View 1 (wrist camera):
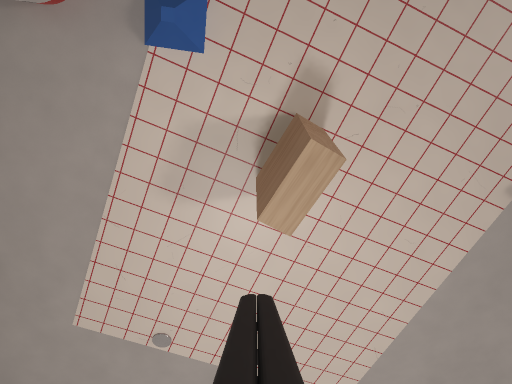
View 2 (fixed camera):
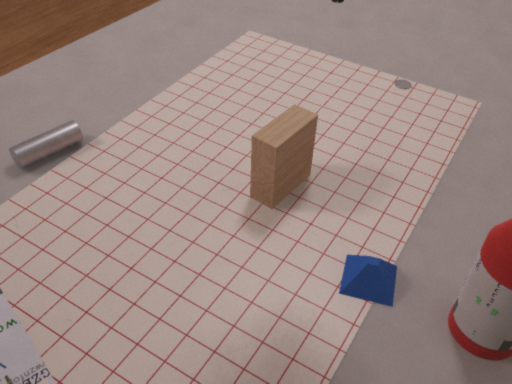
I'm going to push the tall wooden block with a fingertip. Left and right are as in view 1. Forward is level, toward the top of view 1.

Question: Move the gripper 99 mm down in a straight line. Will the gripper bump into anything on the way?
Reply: No.
